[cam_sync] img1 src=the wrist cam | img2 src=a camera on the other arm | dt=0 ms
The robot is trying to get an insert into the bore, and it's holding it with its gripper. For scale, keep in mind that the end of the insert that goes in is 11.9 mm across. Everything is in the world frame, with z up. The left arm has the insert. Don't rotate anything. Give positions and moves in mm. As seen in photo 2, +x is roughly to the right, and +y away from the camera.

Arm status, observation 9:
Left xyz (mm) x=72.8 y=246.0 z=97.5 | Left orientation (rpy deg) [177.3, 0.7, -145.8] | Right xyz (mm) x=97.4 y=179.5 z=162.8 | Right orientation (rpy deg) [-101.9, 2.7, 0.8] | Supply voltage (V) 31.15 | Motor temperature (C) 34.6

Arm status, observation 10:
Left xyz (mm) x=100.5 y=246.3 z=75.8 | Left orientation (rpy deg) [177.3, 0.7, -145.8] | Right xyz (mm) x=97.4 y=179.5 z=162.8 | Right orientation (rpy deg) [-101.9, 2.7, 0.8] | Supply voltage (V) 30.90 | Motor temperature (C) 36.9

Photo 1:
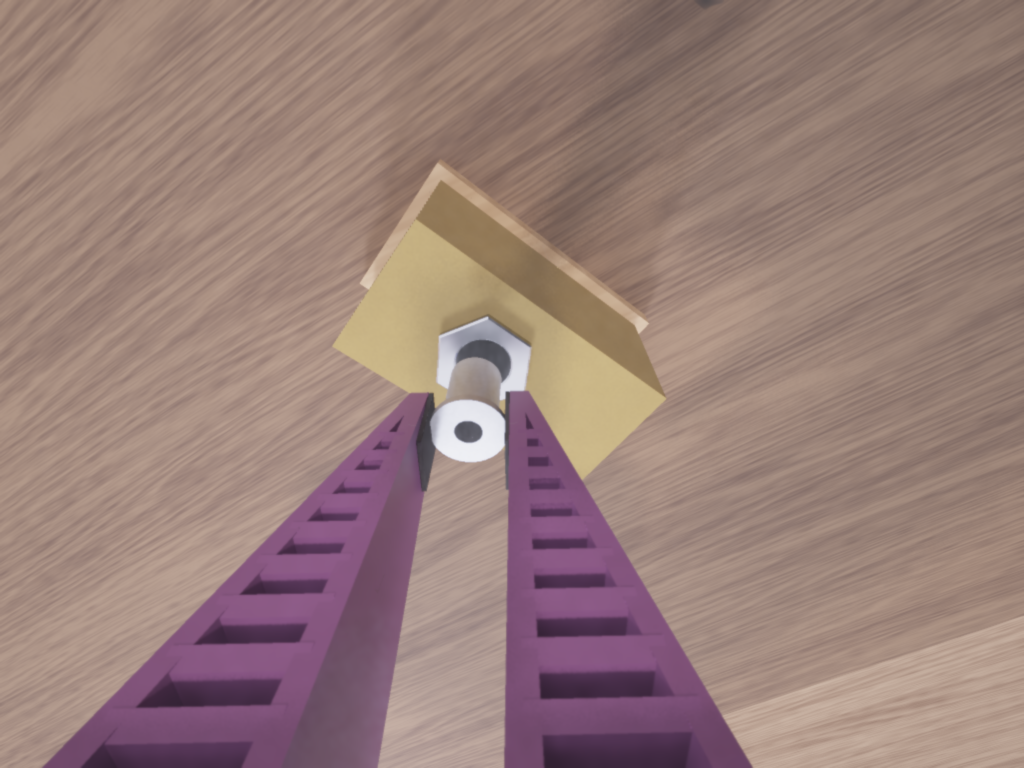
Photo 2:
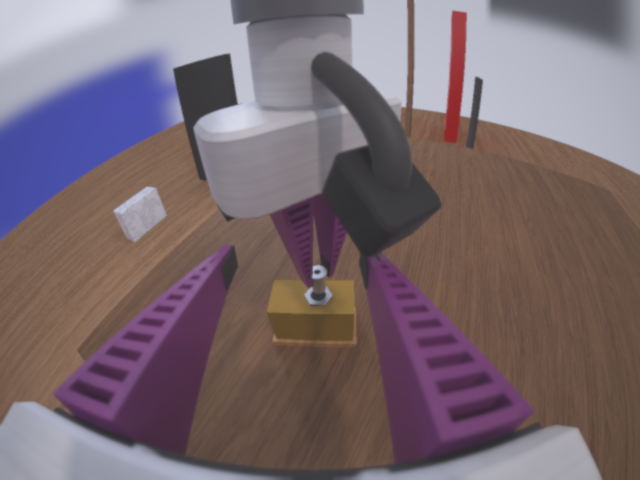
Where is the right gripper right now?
x=97.4 y=179.5 z=162.8

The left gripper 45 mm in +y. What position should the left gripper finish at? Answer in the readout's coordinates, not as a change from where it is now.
x=100.5 y=291.3 z=75.8

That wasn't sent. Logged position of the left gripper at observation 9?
x=72.8 y=246.0 z=97.5
